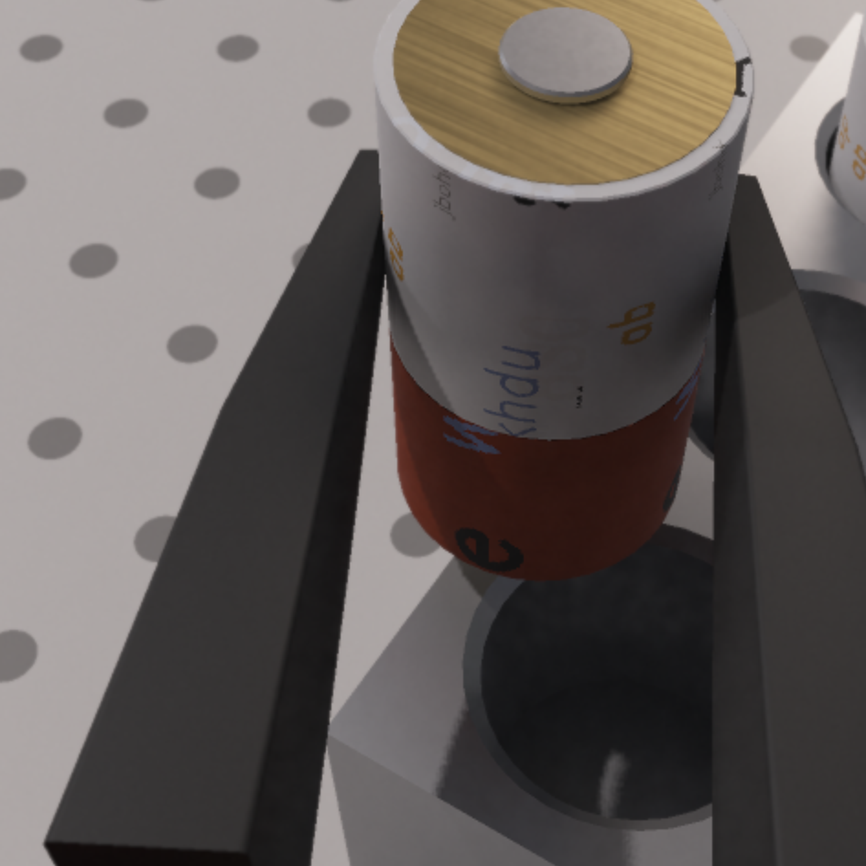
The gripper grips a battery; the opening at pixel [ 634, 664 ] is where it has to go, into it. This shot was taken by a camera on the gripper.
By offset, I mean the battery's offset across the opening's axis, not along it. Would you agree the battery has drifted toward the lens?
No
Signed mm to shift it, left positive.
-12.7 mm
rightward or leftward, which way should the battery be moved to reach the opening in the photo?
rightward
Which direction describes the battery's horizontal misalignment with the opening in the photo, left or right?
Left
